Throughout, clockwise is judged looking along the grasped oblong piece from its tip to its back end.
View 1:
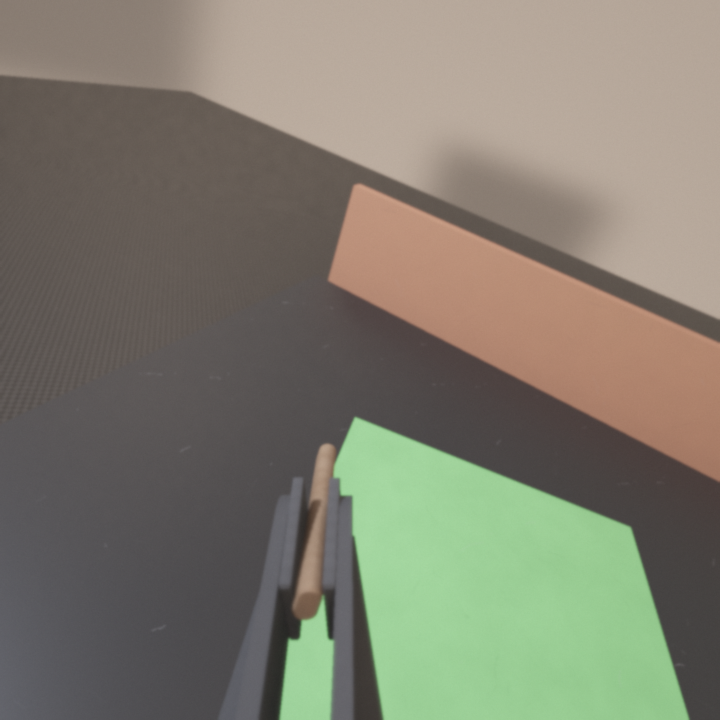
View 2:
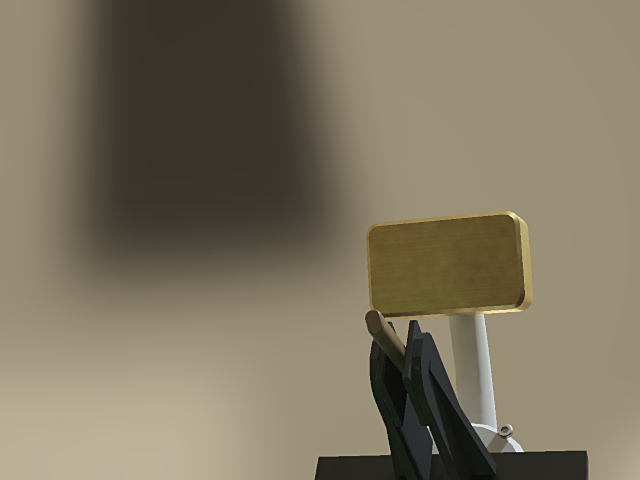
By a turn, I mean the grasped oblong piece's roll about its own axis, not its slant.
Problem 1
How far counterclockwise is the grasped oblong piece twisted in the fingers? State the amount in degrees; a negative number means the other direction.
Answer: 17
